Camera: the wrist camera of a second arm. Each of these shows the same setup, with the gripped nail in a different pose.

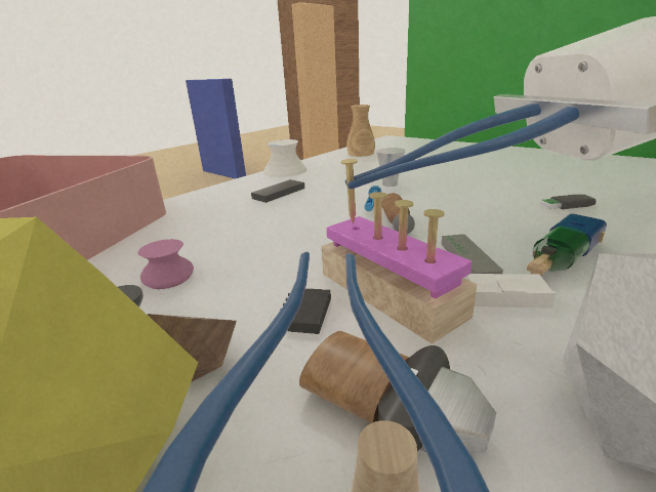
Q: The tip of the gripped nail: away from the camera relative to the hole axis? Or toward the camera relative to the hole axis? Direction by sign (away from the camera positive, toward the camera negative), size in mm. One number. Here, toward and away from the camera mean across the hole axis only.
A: +2
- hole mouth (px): [356, 228]

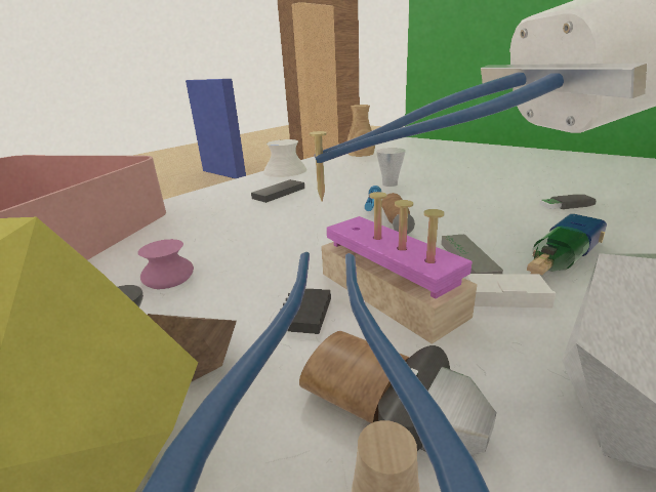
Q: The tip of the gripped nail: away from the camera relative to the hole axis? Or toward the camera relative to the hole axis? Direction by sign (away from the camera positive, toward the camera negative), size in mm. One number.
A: -4
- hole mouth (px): [356, 228]

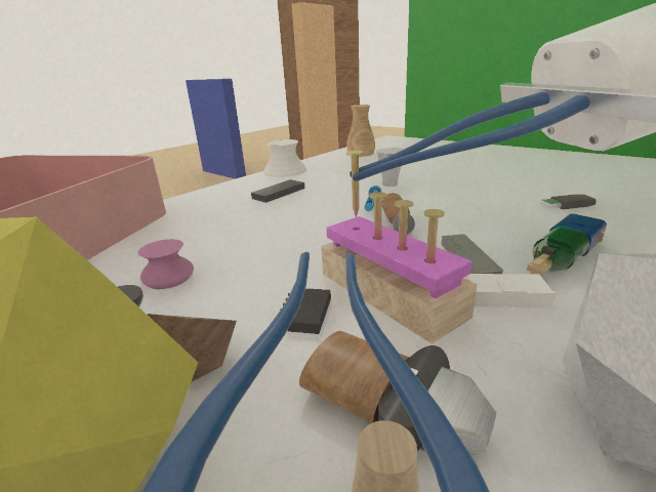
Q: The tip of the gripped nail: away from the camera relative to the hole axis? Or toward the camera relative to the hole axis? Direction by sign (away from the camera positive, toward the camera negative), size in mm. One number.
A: 0
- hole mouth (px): [356, 228]

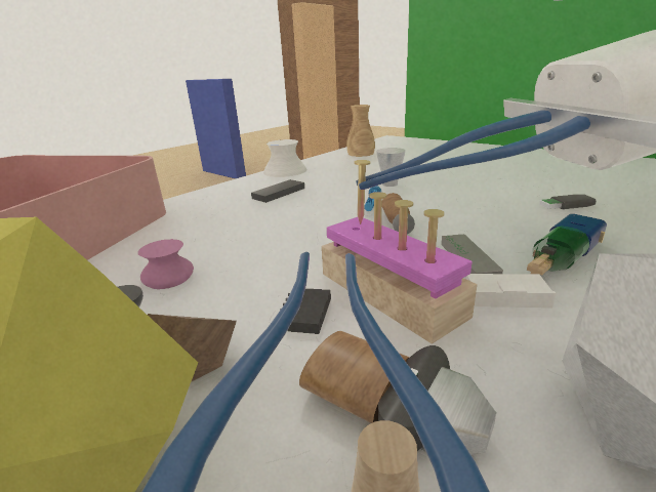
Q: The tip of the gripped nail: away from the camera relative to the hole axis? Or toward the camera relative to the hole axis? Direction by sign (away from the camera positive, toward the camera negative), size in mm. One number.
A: +3
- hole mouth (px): [356, 228]

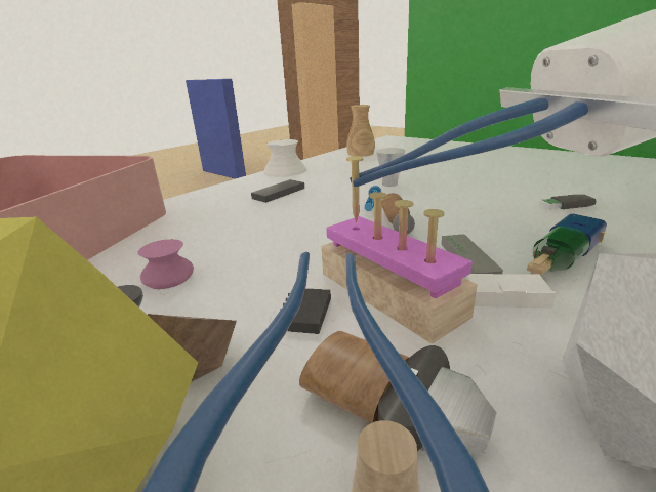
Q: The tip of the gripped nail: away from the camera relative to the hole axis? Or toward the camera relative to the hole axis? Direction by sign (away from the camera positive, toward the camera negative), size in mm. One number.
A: 0
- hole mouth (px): [356, 228]

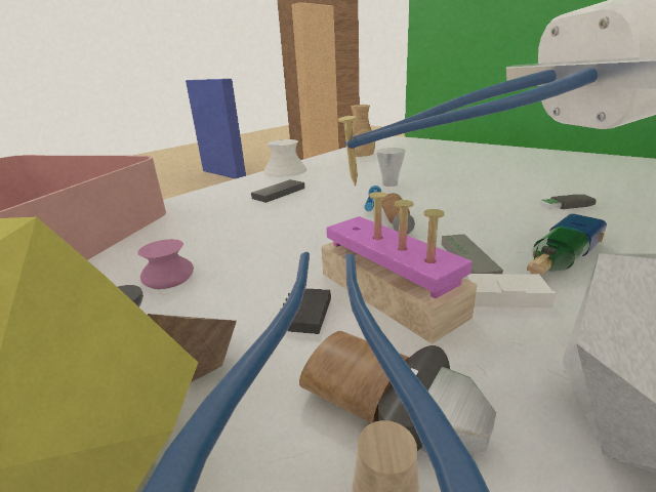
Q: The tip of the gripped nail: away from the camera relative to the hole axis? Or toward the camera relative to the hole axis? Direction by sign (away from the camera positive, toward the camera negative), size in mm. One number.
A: +2
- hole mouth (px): [356, 228]

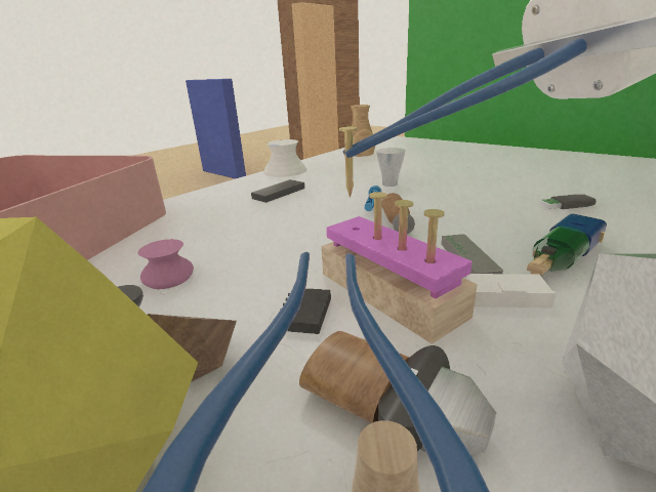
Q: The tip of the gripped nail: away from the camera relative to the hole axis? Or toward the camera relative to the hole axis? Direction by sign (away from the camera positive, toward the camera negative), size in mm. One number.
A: -3
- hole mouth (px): [356, 228]

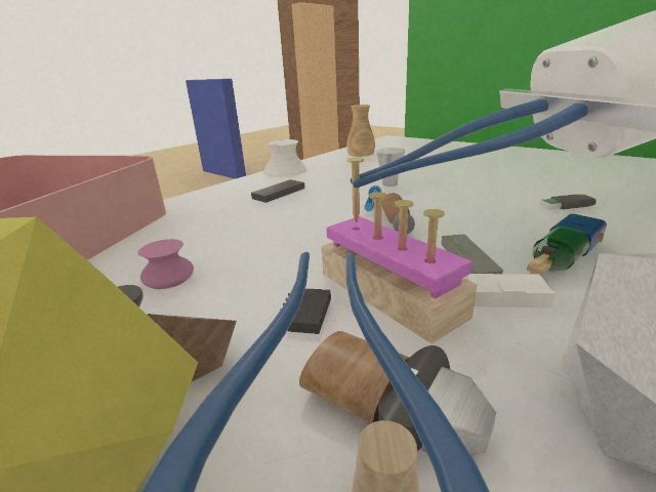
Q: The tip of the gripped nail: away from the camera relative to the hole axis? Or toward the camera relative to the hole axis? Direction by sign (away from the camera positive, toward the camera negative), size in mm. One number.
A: 0
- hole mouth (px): [356, 228]
